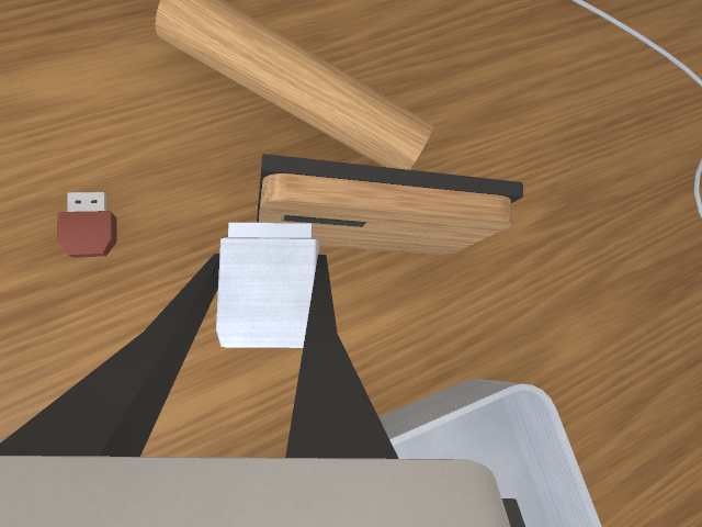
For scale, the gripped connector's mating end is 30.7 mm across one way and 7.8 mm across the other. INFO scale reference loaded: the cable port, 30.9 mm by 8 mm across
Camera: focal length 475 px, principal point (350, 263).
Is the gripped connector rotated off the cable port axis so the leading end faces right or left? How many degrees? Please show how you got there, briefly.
Leading end at (271, 224)
30 mm back along its center line: (269, 304)
If it were straight, that would be at (267, 304)
The difference has a component of 1.7 px right
At about 2.76 px/mm, that's 1.7 / 2.76 = 0.6 mm
Its tail end leans asin(0.6 / 30) = 1° that way, so its leading end points left
Final answer: 1 degree left
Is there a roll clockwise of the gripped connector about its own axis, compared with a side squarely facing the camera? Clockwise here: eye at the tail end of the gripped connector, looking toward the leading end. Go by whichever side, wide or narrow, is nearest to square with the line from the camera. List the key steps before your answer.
Across its leading end, its midline runs from (231, 224) to (312, 225)
Square to the camera, that would run from (230, 222) to (312, 226)
So it's rolled about 10° counterclockwise
Final answer: no
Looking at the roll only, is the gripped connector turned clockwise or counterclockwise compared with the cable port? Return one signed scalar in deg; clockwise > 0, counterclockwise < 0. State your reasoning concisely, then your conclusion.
Across its leading end, its midline runs from (231, 224) to (312, 225)
Matched to the cable port, that would run from (230, 222) to (312, 227)
So it's rolled about 12° counterclockwise
Final answer: -12
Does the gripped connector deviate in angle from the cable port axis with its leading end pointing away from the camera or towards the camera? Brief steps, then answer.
If it were straight, the gripped connector would be seen about 75° from end-on
It's seen about 77° from end-on
Its tail end leans 77 - 75 = 2° away from the camera, so its leading end points towards the camera
Final answer: towards
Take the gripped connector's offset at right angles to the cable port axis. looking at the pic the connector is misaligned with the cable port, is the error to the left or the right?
to the left
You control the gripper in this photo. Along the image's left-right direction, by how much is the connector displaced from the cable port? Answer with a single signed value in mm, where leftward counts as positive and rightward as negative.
+20.0 mm
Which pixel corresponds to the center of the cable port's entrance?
(325, 221)
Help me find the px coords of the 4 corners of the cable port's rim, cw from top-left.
(285, 214), (367, 221), (362, 227), (283, 220)
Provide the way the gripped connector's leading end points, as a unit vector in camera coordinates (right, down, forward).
[0.01, -0.99, 0.15]
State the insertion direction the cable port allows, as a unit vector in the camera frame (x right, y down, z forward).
[0.02, -0.98, 0.19]
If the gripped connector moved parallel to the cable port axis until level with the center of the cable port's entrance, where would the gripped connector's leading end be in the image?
(272, 219)
